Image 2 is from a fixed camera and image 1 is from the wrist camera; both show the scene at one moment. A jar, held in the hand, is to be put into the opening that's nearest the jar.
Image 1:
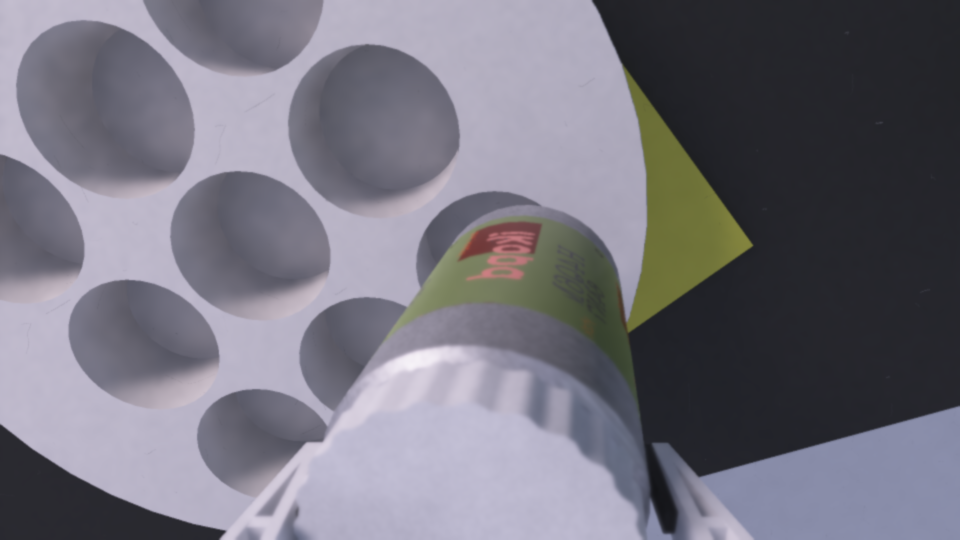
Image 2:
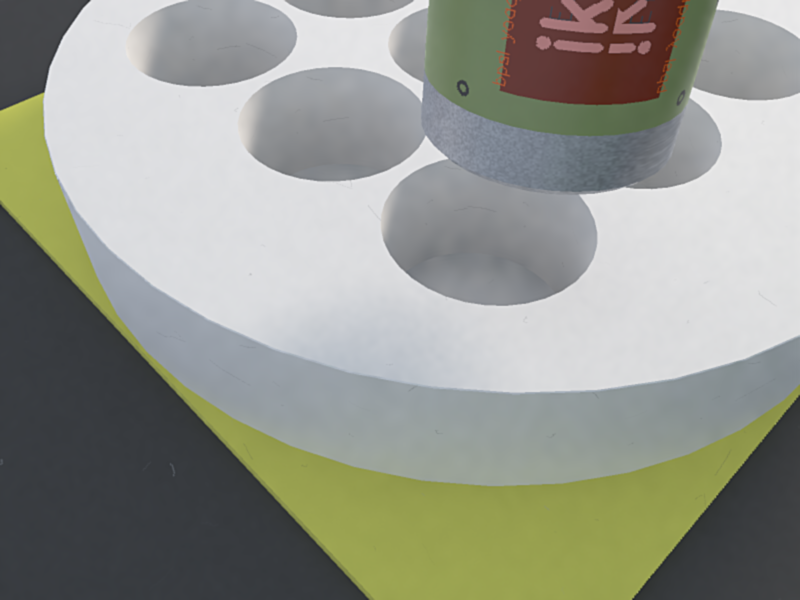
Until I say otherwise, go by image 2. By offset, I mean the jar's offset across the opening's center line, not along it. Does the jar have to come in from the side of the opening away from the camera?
No

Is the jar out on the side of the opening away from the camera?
No

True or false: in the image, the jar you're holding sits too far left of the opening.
False

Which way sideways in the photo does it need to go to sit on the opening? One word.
left

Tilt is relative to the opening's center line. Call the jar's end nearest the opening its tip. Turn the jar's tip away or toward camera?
away

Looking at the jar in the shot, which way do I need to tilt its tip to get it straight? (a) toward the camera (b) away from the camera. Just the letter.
b

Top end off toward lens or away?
away
